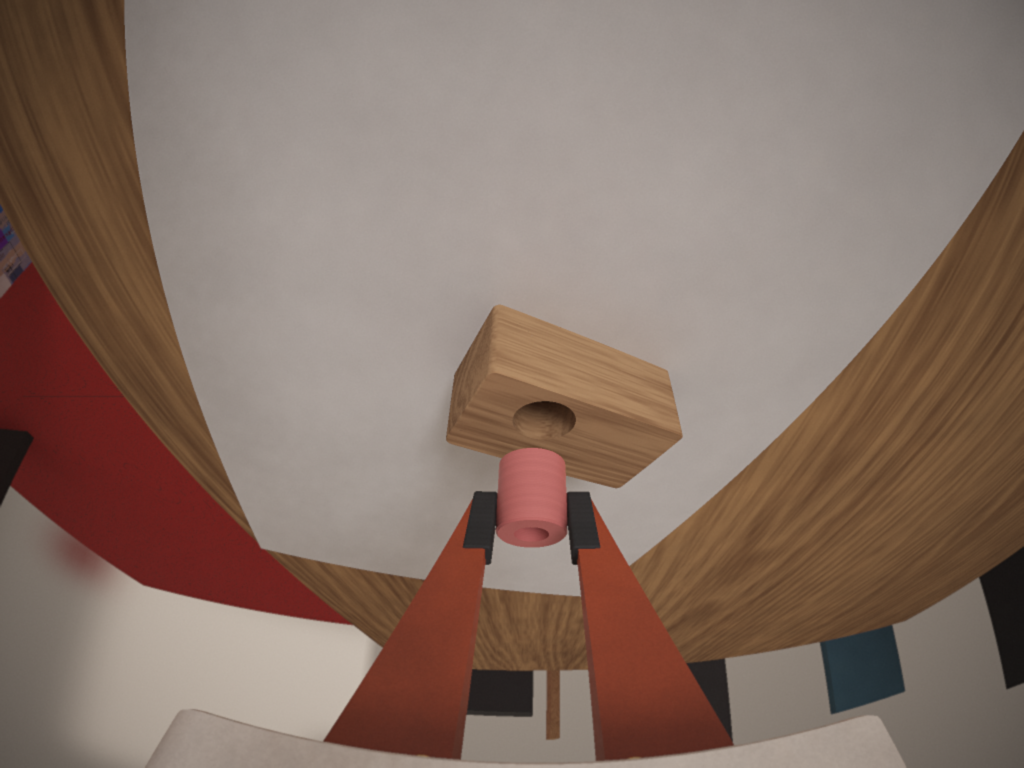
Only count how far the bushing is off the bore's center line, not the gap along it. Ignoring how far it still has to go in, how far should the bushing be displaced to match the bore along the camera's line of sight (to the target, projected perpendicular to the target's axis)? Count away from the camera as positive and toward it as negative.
-1.8 mm

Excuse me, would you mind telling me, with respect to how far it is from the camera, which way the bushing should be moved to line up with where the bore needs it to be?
Nearer the camera

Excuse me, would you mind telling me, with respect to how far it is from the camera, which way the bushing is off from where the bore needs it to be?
Too far from the camera

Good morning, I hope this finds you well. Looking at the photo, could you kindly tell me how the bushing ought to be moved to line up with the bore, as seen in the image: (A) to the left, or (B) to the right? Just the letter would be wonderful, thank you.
B

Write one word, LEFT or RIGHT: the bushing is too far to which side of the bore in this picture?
LEFT

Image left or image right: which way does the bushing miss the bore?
Image left
